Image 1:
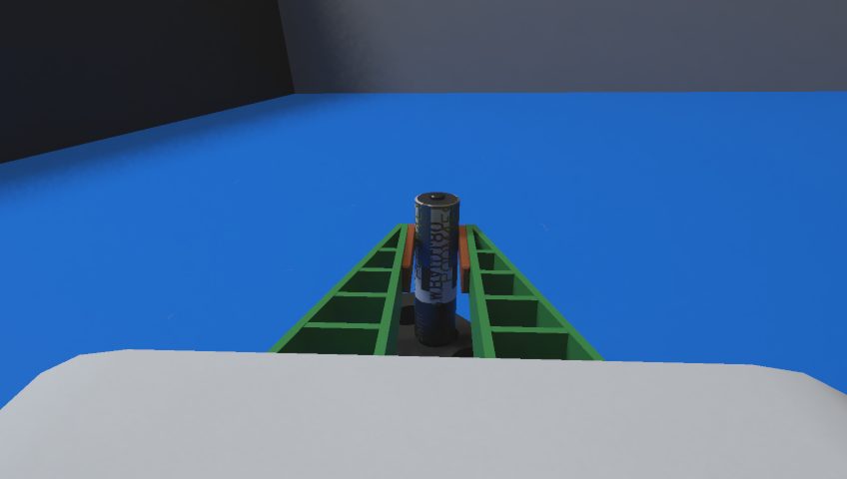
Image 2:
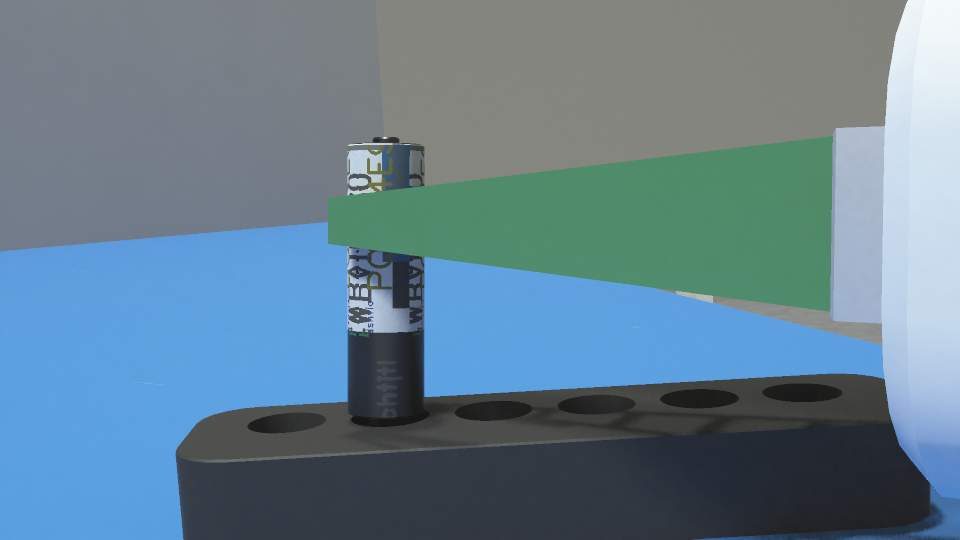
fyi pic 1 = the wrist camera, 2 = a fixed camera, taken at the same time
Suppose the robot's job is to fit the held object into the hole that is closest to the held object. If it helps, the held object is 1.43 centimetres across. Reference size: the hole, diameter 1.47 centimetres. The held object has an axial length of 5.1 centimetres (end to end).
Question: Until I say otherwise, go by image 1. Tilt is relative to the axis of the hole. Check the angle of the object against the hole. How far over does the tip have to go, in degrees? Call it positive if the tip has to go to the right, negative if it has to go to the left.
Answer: +6°
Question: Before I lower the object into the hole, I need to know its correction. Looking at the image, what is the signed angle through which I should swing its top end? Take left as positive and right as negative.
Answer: 6°
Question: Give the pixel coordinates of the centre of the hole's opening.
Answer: (438, 335)
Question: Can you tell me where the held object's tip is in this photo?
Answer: (434, 333)
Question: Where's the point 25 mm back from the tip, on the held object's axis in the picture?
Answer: (436, 269)
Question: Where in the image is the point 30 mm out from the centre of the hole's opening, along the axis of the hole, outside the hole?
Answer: (429, 258)
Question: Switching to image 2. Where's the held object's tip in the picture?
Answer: (386, 413)
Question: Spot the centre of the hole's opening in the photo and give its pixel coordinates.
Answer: (390, 416)
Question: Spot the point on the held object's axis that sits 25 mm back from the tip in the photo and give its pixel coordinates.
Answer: (386, 279)
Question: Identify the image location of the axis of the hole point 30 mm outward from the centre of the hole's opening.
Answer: (379, 258)
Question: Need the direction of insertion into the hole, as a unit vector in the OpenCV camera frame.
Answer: [0.05, 0.99, 0.14]
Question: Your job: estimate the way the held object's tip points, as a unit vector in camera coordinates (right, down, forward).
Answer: [0.00, 1.00, 0.04]
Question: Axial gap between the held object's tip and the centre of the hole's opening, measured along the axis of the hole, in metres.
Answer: 0.0009 m
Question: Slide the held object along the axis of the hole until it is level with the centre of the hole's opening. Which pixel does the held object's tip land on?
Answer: (386, 418)
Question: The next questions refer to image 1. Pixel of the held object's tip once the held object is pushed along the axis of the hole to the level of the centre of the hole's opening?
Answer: (435, 335)
